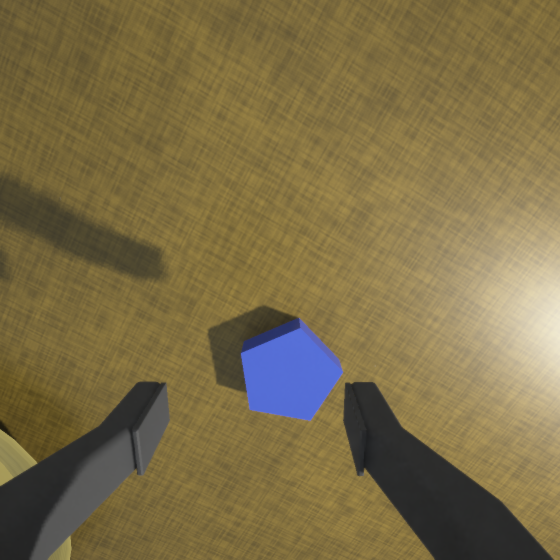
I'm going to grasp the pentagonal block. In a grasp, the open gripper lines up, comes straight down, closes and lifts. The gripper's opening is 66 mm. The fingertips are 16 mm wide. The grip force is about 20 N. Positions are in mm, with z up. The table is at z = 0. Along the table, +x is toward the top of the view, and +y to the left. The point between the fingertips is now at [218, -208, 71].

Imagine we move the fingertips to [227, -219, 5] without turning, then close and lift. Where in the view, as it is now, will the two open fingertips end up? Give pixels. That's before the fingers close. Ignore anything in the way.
[224, 316] and [344, 316]

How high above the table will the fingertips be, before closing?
5 mm

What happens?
It slips out as the fingers close.

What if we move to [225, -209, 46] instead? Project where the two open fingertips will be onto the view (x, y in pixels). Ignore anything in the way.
[186, 354] and [336, 354]

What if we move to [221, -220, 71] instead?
[198, 394] and [375, 394]

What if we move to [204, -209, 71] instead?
[175, 434] and [345, 434]
